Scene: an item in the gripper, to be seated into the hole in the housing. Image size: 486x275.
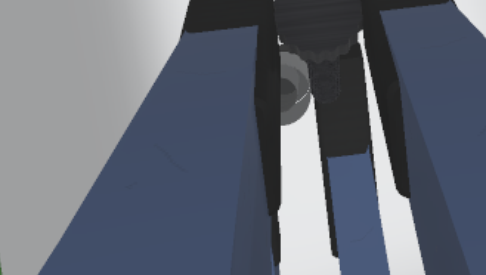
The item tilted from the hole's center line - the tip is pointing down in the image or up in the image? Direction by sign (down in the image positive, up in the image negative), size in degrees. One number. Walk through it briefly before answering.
Tip at (325, 89)
30 mm back along its center line: (319, 20)
If it were straight, that would be at (329, 120)
The difference has a component of 99.0 px up in the image
At about 9.36 px/mm, that's 99.0 / 9.36 = 10.6 mm
Its rear end leans asin(10.6 / 30) = 21° that way, so its tip points down in the image
So: 21

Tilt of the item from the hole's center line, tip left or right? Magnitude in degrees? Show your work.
Tip at (325, 89)
30 mm back along its center line: (319, 20)
If it were straight, that would be at (329, 120)
The difference has a component of 10.0 px left
At about 9.32 px/mm, that's 10.0 / 9.32 = 1.1 mm
Its rear end leans asin(1.1 / 30) = 2° that way, so its tip points right
So: right, 2°

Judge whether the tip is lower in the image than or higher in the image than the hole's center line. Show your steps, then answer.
Tip at (325, 89), hole at (280, 95)
Gap along the axis ≈ 8.2 mm
Pushed straight in, it lands at (325, 83)
Its miss has a component of 11.7 px up in the image
Scale that way ≈ 7.2 px/mm
Offset = 11.7 / 7.2 = 1.6 mm
So: higher

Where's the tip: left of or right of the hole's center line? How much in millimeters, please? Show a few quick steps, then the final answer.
Tip at (325, 89), hole at (280, 95)
Gap along the axis ≈ 8.2 mm
Pushed straight in, it lands at (325, 83)
Its miss has a component of 45.0 px right
Scale that way ≈ 7.17 px/mm
Offset = 45.0 / 7.17 = 6.3 mm
So: right, 6.3 mm
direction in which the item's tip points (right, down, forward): [-0.02, 0.39, 0.92]
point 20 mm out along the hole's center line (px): (275, 114)
